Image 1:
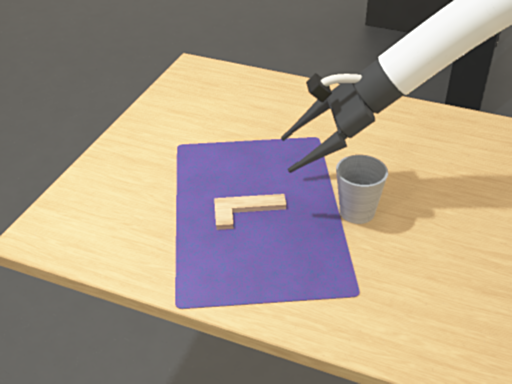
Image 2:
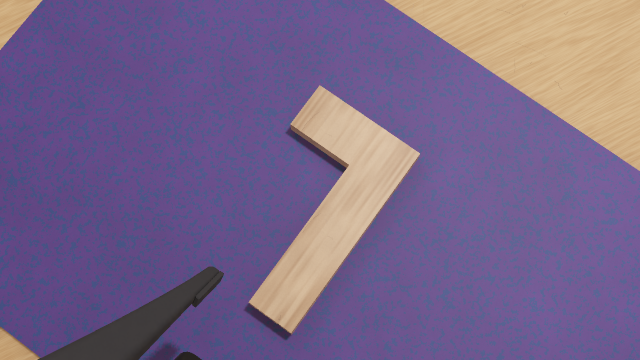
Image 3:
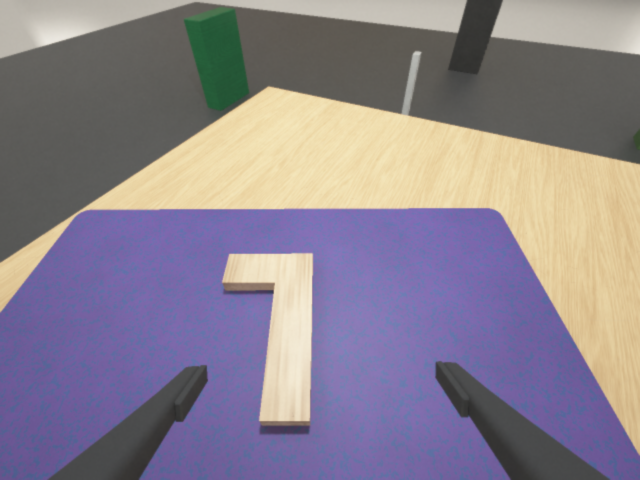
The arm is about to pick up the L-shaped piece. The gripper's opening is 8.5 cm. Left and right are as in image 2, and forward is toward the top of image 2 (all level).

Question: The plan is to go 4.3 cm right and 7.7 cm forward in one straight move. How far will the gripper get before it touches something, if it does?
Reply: All the way
